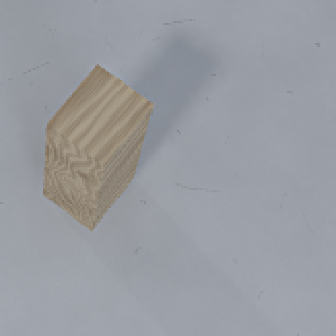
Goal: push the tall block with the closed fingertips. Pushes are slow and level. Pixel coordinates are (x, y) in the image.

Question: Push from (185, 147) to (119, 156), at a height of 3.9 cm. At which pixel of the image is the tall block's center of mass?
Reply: (94, 153)

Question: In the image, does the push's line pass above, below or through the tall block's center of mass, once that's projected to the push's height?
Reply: Through it

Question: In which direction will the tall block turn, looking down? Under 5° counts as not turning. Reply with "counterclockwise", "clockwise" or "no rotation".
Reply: no rotation
